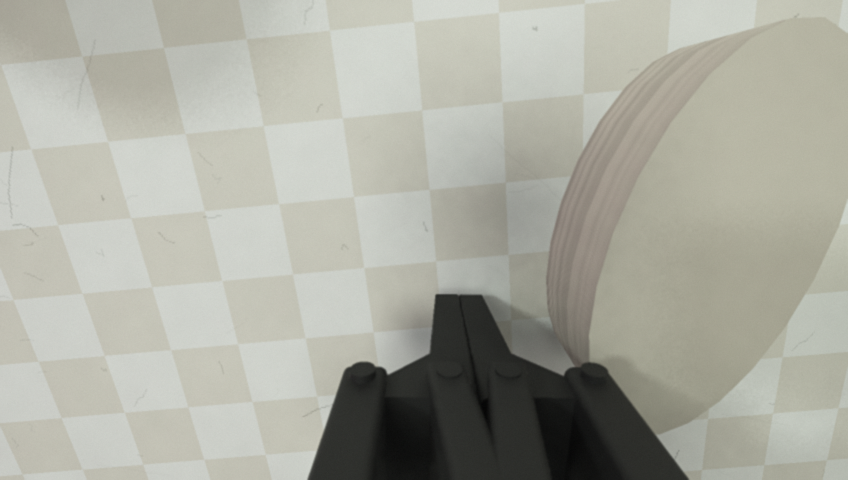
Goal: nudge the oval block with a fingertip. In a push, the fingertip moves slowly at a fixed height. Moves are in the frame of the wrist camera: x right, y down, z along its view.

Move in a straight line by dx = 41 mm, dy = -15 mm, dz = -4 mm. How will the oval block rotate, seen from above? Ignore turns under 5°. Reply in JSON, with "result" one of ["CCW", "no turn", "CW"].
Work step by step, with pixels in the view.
The push goes from (457, 330) to (615, 276).
In the view, it goes mostly right.
The center of mass is at (669, 235). Projected to the push's height, it's at (647, 224).
The push's line passes below the center of mass.
Pushing right, below the center of mass, turns it counterclockwise.
Answer: {"result": "CCW"}
